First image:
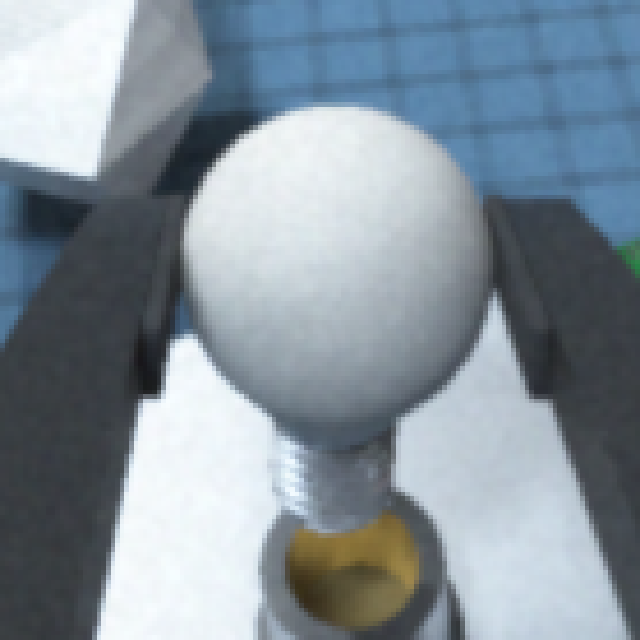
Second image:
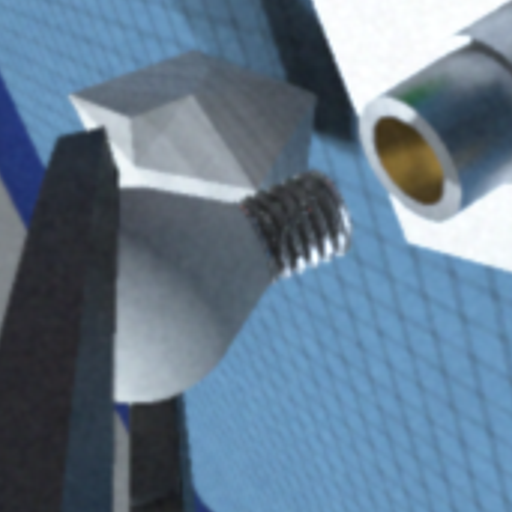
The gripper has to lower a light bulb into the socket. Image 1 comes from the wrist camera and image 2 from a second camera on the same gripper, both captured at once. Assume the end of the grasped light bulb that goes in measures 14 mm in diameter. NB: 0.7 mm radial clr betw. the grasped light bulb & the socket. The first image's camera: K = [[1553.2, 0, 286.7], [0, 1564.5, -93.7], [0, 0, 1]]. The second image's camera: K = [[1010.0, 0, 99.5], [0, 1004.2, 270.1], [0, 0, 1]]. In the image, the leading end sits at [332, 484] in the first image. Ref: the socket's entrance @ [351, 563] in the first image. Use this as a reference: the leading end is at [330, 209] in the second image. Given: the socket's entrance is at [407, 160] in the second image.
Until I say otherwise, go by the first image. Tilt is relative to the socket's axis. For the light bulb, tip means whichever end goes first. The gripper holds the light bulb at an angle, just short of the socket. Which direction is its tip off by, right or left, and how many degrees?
Left, 6 degrees
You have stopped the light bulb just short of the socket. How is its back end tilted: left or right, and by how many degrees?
Right, 6°
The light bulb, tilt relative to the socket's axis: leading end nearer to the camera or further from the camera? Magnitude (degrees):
7° nearer
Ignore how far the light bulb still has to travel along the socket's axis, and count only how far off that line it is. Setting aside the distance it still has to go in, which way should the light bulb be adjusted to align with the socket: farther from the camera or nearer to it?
Nearer
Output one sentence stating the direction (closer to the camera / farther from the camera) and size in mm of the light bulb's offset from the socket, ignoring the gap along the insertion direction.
The light bulb is 2 mm farther from the camera.
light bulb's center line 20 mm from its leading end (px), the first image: [335, 352]
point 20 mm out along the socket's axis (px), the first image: [340, 463]
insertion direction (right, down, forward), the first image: [0.09, 0.79, 0.61]
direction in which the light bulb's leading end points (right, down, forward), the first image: [0.00, 0.86, 0.50]
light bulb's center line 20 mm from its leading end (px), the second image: [209, 261]
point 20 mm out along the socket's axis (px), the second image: [300, 228]
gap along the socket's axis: 14 mm
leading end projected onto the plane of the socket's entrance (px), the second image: [401, 164]
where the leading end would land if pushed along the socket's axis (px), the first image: [340, 550]
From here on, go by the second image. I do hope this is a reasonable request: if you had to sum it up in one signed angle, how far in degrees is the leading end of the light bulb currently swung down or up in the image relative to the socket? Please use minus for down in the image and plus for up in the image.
-9°
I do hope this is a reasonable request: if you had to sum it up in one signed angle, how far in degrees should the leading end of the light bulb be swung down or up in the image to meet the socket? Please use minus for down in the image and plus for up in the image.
+9°
